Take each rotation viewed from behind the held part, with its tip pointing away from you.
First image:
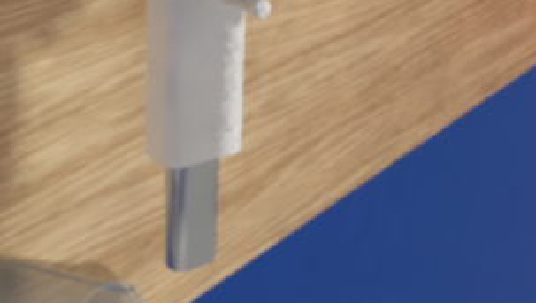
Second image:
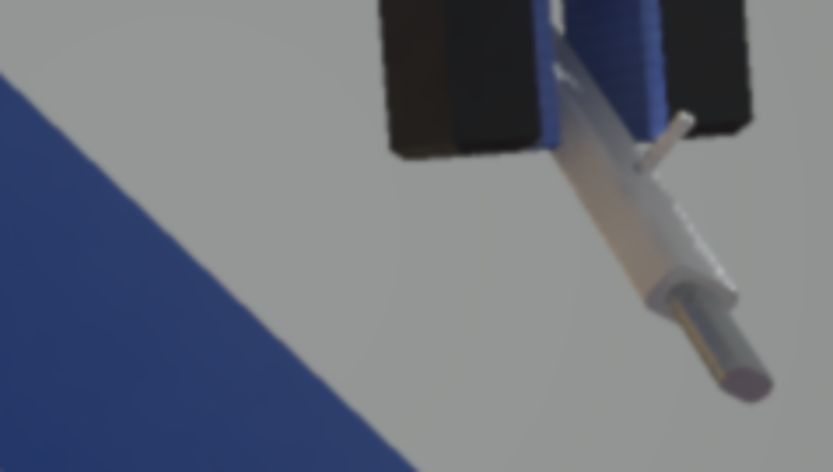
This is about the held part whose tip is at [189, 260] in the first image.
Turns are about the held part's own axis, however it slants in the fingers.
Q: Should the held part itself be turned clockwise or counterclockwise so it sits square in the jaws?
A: Clockwise
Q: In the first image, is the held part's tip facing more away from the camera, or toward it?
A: Away
